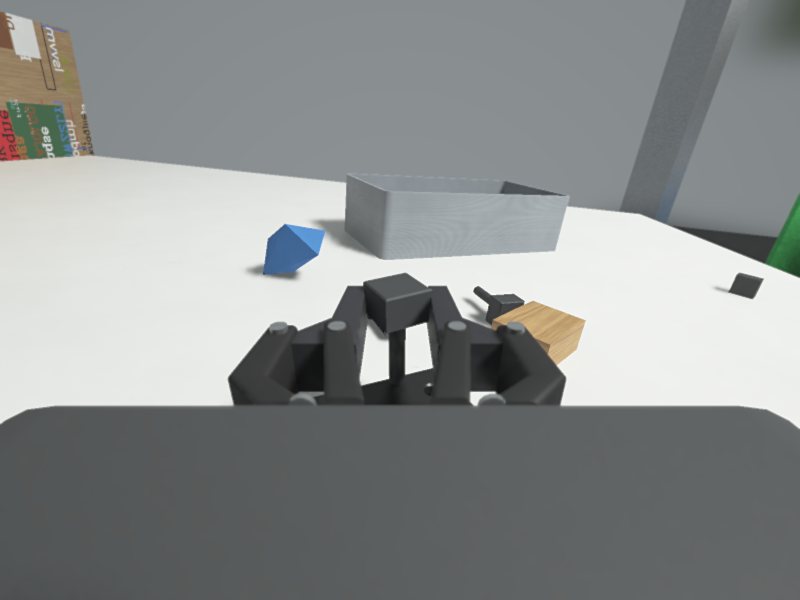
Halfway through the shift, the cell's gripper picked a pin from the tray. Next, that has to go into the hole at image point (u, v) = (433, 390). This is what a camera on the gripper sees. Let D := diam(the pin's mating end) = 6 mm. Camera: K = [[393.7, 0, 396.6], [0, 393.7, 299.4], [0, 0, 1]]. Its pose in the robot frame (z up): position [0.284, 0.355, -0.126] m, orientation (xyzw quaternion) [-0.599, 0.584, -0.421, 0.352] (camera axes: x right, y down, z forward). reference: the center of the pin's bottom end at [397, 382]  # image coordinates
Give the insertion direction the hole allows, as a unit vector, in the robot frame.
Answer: [0.00, 0.00, -1.00]
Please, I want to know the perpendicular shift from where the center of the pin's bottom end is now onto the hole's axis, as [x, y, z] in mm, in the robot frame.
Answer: [-3.2, -13.0, 0.0]
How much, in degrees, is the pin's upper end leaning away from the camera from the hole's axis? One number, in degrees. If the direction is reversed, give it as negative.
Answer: -3
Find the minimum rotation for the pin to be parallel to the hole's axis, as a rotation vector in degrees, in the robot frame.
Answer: [5, 2, 0]
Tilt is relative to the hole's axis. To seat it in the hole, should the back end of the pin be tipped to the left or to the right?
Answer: right
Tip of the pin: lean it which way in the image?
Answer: Left
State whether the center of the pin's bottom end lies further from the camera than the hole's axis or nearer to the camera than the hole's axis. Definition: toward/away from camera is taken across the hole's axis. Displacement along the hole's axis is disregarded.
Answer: Further
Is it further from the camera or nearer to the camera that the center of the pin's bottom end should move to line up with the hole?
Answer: Nearer
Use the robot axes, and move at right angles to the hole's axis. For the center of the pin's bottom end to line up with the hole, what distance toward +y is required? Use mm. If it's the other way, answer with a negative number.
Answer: -13.0
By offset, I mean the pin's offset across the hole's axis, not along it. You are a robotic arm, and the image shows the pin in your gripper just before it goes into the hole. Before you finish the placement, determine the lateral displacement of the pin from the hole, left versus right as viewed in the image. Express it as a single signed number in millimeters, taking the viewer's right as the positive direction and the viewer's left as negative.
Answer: -13.4 mm
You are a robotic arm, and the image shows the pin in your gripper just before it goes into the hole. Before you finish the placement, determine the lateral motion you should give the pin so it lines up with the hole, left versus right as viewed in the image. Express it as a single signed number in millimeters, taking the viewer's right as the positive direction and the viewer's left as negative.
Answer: +13.4 mm
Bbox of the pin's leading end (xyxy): [391, 378, 402, 385]
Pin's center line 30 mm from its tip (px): [397, 308]
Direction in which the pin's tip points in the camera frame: [0.00, 0.90, 0.44]
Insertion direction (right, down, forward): [-0.09, 0.91, 0.40]
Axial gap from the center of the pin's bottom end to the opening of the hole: 0.4 mm
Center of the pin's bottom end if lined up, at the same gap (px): [433, 389]
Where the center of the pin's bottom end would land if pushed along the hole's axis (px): [396, 382]
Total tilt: 6°
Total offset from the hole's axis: 13.4 mm
